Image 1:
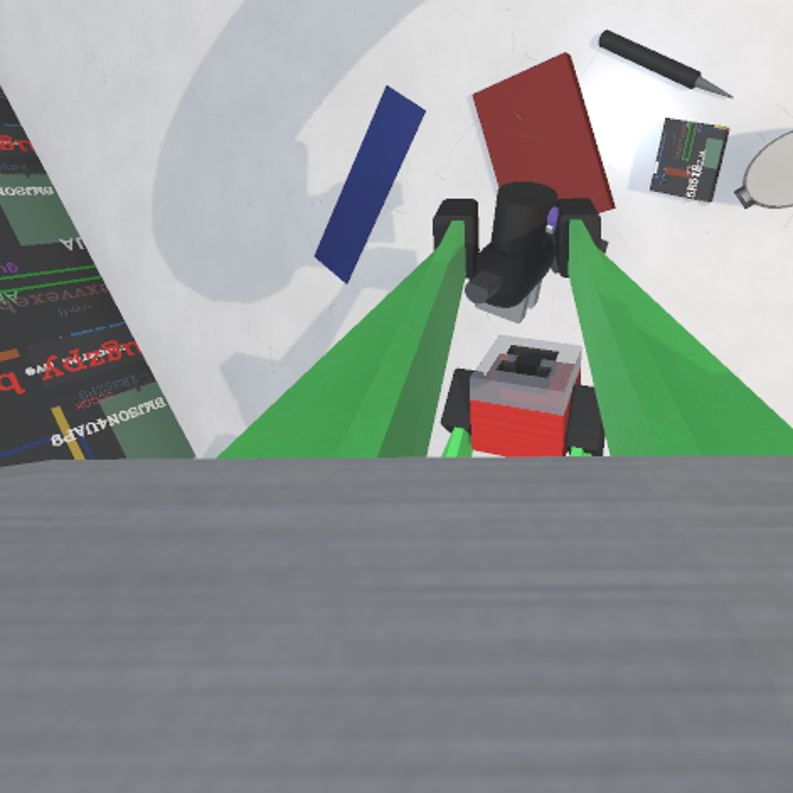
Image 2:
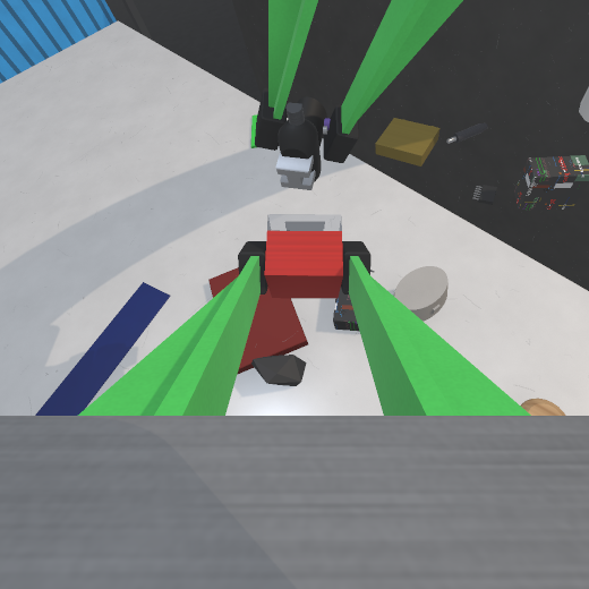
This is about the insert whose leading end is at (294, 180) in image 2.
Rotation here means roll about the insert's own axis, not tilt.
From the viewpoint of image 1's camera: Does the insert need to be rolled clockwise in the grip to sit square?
no
